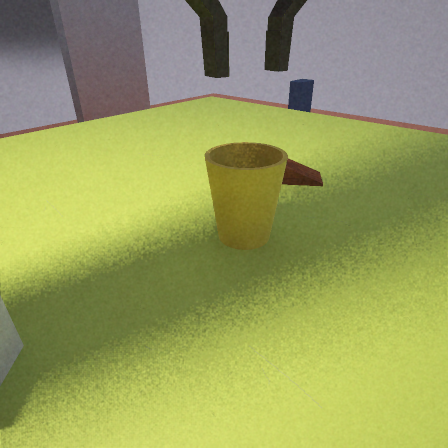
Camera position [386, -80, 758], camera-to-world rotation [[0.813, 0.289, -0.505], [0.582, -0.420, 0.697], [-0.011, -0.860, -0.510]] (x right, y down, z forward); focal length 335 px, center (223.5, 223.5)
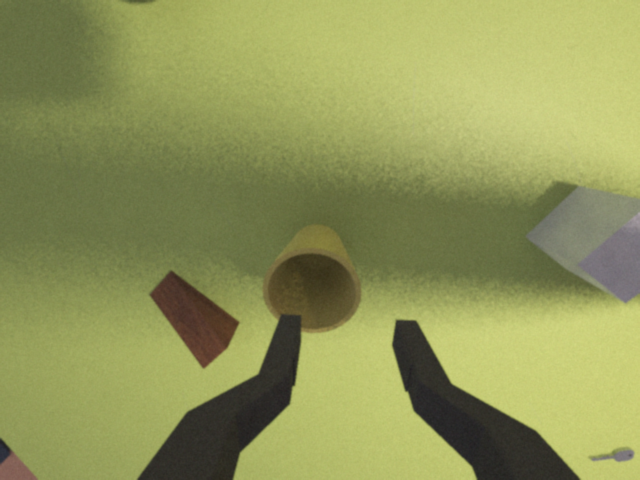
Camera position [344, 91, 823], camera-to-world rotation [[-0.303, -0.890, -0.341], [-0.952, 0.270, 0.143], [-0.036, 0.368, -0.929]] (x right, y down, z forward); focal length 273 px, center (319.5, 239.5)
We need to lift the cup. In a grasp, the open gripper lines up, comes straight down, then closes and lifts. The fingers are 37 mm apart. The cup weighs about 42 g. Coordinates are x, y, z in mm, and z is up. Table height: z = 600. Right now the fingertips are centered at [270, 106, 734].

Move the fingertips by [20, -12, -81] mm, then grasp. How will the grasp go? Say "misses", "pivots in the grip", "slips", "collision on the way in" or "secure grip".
misses

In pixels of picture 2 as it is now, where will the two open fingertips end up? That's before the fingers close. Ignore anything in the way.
[321, 216] and [379, 218]

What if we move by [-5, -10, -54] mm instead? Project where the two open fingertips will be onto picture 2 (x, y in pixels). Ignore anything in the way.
[329, 269] and [392, 272]

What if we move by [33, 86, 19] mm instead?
[28, 346] and [134, 352]
